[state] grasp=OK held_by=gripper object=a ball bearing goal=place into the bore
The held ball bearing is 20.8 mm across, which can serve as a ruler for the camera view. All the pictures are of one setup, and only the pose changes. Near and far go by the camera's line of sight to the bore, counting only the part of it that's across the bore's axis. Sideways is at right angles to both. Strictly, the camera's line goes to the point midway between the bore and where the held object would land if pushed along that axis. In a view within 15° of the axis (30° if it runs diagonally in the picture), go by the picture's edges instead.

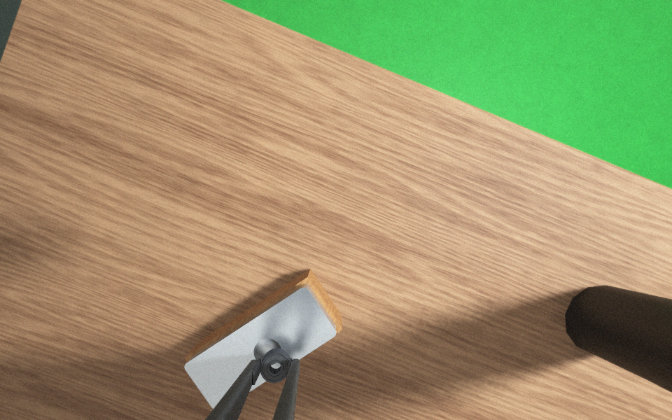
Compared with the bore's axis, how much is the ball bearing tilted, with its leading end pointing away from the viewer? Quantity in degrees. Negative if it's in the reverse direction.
9
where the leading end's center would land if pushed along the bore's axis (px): [277, 357]
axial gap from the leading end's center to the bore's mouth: 6.0 mm

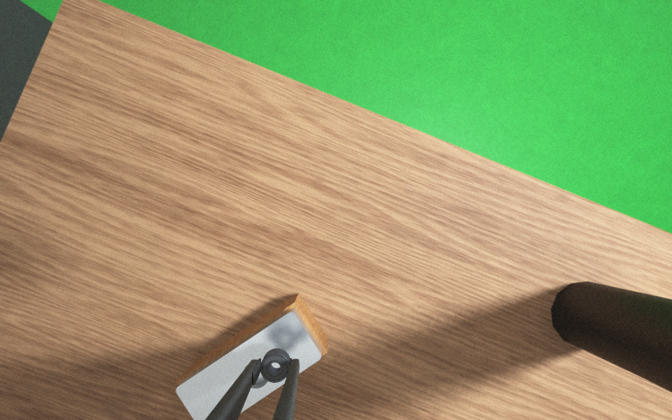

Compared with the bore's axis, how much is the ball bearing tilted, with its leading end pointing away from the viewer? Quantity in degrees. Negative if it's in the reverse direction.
1
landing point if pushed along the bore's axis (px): [281, 350]
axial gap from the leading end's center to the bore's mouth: 16.2 mm

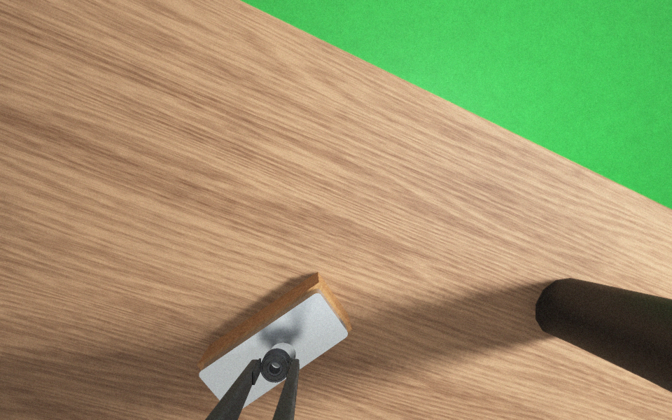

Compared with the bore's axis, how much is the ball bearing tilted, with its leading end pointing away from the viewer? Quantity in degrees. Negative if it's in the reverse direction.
6
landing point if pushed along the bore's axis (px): [278, 351]
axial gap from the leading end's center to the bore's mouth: 12.1 mm

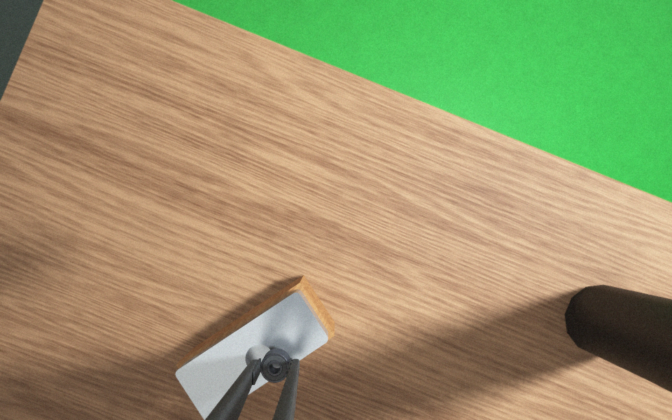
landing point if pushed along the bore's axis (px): [278, 358]
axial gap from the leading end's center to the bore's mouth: 5.4 mm

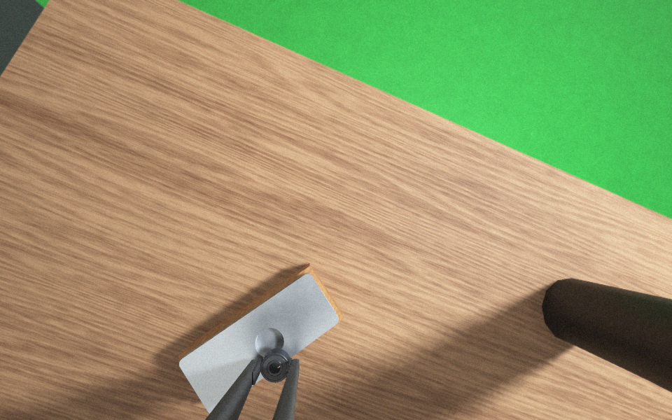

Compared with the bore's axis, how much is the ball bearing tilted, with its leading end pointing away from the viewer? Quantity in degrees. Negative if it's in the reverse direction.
-7
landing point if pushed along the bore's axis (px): [277, 361]
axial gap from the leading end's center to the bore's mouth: 1.5 mm

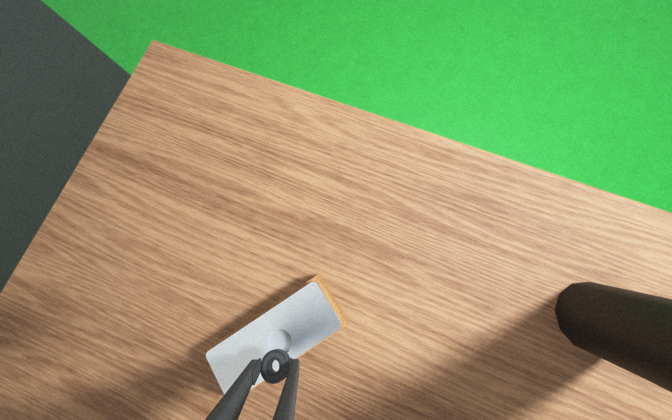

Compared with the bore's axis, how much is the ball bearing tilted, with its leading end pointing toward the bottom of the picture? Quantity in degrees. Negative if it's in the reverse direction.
14
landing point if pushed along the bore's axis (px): [286, 351]
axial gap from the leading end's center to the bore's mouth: 27.2 mm

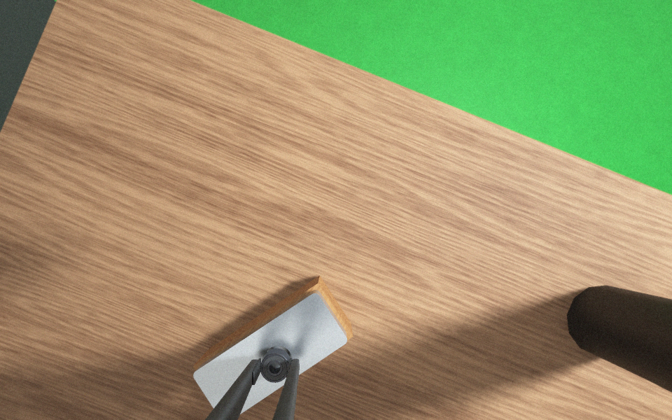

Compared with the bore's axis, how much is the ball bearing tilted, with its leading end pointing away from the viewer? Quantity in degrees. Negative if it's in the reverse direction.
0
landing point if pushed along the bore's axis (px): [277, 359]
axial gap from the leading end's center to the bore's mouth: 3.4 mm

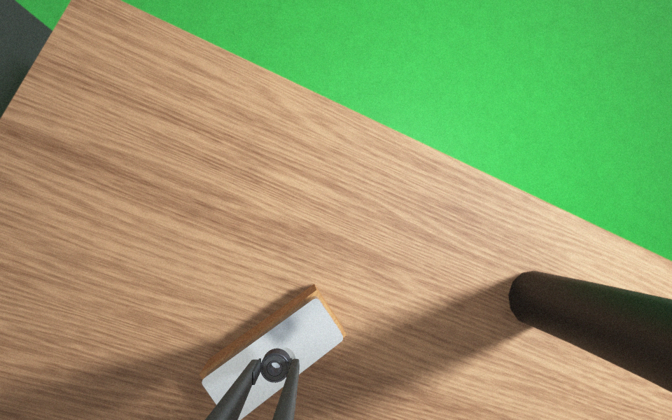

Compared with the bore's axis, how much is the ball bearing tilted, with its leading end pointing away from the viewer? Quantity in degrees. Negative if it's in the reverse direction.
-4
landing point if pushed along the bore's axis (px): [278, 345]
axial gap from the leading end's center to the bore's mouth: 27.6 mm
